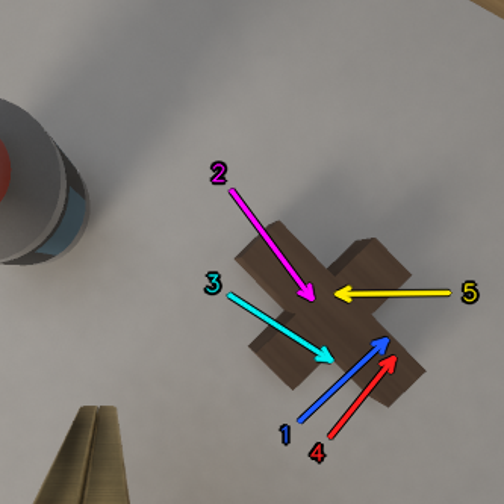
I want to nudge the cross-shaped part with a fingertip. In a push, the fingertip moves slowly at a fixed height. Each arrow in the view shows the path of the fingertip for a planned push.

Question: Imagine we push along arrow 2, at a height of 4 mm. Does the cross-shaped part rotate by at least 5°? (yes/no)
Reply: no
